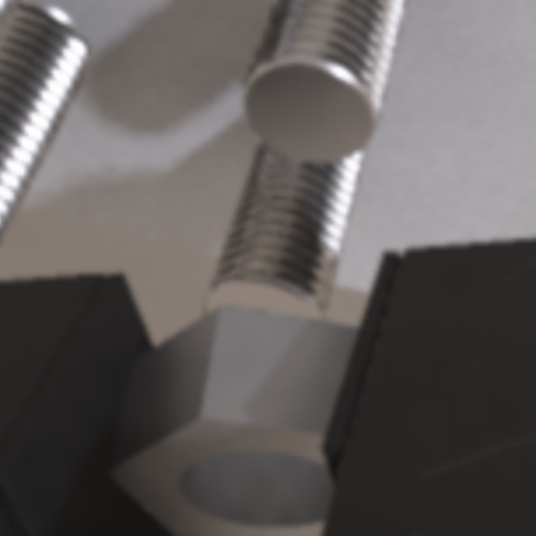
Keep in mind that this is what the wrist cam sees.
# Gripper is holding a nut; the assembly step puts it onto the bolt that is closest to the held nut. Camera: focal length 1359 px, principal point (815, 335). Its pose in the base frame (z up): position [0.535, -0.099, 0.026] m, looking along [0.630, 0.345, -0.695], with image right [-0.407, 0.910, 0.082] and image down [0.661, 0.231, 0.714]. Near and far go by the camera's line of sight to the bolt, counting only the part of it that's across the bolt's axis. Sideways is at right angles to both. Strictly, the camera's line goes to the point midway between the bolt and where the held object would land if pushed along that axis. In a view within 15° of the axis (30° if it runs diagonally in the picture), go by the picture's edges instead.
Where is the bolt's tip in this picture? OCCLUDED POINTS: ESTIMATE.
(309, 114)
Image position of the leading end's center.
(283, 379)
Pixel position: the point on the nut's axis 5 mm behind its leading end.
(271, 460)
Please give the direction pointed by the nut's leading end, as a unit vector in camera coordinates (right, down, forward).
[-0.09, -0.82, 0.56]
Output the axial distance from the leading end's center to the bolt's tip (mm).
17
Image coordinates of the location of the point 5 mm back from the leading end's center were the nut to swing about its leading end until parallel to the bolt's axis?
(265, 450)
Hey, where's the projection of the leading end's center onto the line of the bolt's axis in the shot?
(251, 311)
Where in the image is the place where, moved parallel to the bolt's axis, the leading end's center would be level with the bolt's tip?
(334, 181)
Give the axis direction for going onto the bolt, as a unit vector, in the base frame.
[0.00, 0.00, -1.00]
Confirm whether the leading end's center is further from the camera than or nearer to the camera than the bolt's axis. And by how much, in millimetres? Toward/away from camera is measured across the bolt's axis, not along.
5 mm further
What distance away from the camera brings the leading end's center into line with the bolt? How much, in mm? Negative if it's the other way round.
-5
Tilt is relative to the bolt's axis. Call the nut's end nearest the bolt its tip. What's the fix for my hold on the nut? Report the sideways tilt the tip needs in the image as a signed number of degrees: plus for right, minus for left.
5.0°
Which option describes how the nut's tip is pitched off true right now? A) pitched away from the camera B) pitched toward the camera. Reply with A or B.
B
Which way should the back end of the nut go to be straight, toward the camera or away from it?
Toward the camera, by 8.7°.
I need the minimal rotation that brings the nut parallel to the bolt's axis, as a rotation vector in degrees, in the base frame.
[5, -9, 0]
